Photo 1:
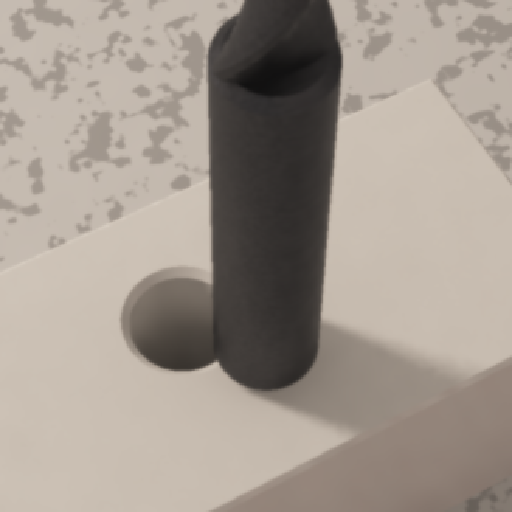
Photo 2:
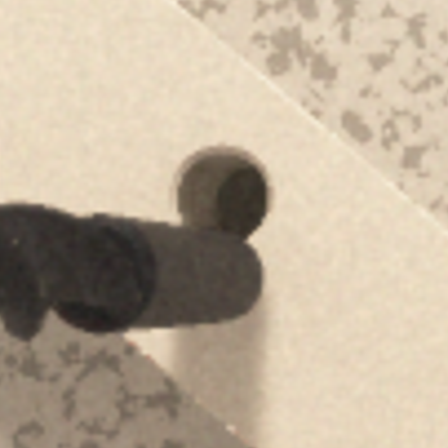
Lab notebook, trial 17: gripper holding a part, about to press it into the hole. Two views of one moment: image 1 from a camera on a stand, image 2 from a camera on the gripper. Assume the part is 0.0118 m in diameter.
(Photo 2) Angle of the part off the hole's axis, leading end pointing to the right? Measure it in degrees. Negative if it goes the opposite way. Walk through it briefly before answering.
Leading end at (220, 276)
50 mm back along its center line: (117, 274)
If it were straight, that would be at (144, 278)
The difference has a component of 26.4 px to the left
At about 9.64 px/mm, that's 26.4 / 9.64 = 2.7 mm
Its rear end leans asin(2.7 / 50) = 3° that way, so its leading end points to the right
Final answer: 3
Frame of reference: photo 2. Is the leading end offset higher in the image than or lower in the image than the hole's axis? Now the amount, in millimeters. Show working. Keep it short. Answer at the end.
Leading end at (220, 276), hole at (221, 199)
Gap along the axis ≈ 0.4 mm
Pushed straight in, it lands at (221, 276)
Its miss has a component of 77.4 px toward the bottom of the picture
Scale that way ≈ 7.73 px/mm
Offset = 77.4 / 7.73 = 10.0 mm
Final answer: lower, 10.0 mm
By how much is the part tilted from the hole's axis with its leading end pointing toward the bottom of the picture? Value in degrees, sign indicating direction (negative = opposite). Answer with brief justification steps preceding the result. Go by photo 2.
Leading end at (220, 276)
50 mm back along its center line: (117, 274)
If it were straight, that would be at (144, 278)
The difference has a component of 4.6 px toward the top of the picture
At about 9.88 px/mm, that's 4.6 / 9.88 = 0.5 mm
Its rear end leans asin(0.5 / 50) = 1° that way, so its leading end points toward the bottom of the picture
Final answer: 1
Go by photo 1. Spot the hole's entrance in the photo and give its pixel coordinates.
(182, 319)
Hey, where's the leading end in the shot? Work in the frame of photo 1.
(265, 346)
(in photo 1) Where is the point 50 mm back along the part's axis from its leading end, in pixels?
(273, 102)
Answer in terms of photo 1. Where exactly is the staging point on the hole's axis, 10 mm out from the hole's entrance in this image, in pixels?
(183, 274)
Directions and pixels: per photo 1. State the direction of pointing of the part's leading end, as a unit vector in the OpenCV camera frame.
[0.00, 0.56, 0.83]
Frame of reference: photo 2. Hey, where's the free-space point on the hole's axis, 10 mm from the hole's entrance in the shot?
(208, 196)
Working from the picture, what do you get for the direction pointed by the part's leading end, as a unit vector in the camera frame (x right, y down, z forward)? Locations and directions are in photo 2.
[0.14, 0.01, 0.99]
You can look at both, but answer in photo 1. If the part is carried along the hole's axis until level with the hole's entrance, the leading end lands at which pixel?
(265, 348)
